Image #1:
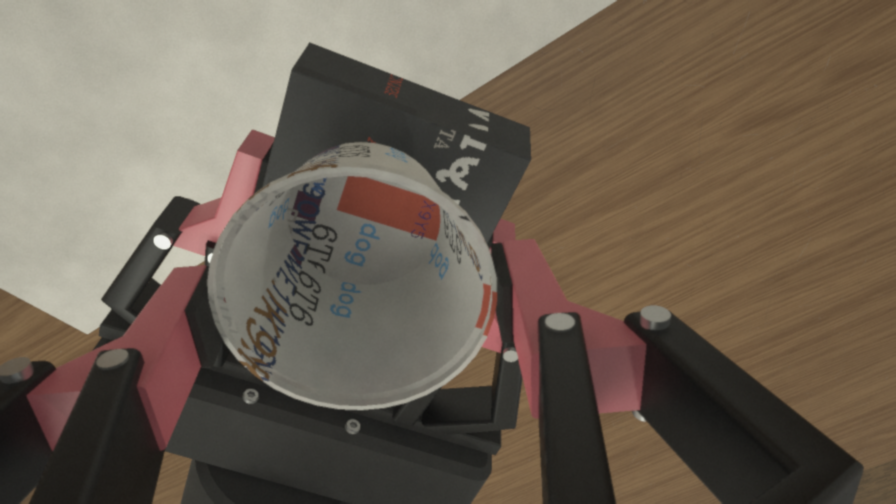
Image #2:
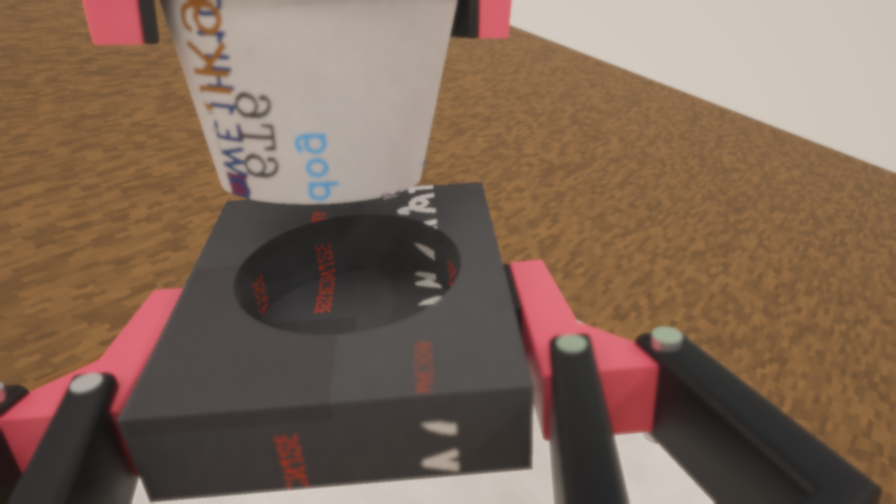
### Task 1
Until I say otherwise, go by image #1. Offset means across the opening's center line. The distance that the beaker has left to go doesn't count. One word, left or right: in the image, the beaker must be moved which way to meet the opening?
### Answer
right
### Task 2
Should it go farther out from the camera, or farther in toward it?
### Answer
Farther out from the camera, 12 mm.
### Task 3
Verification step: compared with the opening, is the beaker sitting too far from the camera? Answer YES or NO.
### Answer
NO
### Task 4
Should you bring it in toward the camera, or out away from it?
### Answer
Out away from it
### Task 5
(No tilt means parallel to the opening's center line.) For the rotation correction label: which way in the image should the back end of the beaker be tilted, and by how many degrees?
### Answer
Left, 4.7°
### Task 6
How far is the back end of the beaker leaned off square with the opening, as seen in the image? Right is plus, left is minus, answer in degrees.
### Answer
4.7°
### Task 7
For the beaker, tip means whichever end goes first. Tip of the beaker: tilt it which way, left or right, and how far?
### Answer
4.7° to the right
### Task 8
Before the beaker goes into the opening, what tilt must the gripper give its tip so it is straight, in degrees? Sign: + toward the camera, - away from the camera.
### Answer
+10.0°
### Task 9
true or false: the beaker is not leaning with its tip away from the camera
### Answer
false
